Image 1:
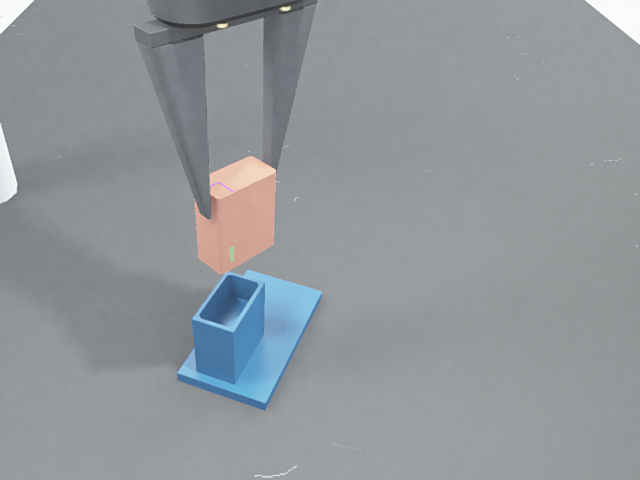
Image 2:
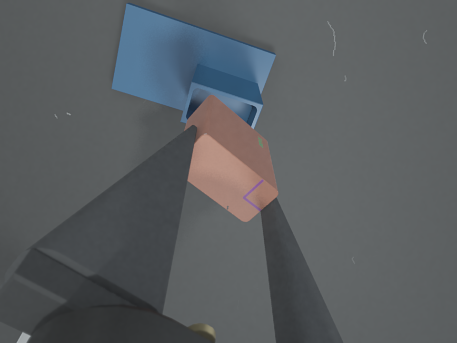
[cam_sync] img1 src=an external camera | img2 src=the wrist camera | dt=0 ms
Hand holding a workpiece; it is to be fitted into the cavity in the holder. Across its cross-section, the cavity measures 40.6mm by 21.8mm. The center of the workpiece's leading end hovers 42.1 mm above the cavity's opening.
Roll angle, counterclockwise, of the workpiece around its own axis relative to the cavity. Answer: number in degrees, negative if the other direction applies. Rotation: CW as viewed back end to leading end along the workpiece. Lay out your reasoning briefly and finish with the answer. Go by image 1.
Across its leading end, its midline runs from (208, 266) to (262, 235)
Matched to the cavity, that would run from (220, 272) to (251, 230)
So it's rolled about 24° clockwise
=> -24
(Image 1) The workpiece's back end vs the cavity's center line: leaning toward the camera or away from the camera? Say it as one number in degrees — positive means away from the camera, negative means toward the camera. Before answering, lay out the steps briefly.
If it were straight, the workpiece would be seen about 50° from end-on
It's seen about 50° from end-on
Its back end leans 50 - 50 = 0°
=> 0
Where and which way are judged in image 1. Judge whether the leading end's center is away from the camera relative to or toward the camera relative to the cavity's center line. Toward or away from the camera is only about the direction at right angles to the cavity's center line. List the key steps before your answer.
Image 1: leading end at (236, 250), cavity at (229, 299)
Image 2: leading end at (227, 132), cavity at (221, 113)
Let g be the gap along the axis, d the offset away from image 1's camera, and s the offset to the right in image 1
s ≈ 4.6 mm
In image 1 it looks 26.6 mm out along the axis: 0.71 g + 0.7 d - 0.01 s = 26.6
In image 2 it looks 3.7 mm across the axis (right is positive): -0.98 d - 0.2 s = 3.7
Solving: g = 42.2 mm, d = -4.7 mm
=> Toward
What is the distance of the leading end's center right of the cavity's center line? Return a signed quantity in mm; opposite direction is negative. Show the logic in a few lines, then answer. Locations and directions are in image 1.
Leading end at (236, 250), cavity at (229, 299)
Gap along the axis ≈ 42.1 mm
Pushed straight in, it lands at (237, 304)
Its miss has a component of 7.8 px right
Scale that way ≈ 1.7 px/mm
Offset = 7.8 / 1.7 = 4.6 mm
=> 4.6
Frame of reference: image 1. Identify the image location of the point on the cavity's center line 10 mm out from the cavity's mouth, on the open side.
(229, 287)
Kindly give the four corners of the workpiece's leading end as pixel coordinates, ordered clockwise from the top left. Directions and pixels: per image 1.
(196, 257), (250, 227), (275, 244), (221, 275)
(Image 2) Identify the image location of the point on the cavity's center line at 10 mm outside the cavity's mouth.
(221, 119)
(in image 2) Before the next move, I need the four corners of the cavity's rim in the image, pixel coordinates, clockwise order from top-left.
(194, 86), (258, 107), (246, 138), (184, 119)
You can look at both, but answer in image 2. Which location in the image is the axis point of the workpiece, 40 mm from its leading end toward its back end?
(226, 171)
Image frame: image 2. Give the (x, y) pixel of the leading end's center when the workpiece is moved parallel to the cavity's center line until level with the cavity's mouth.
(227, 105)
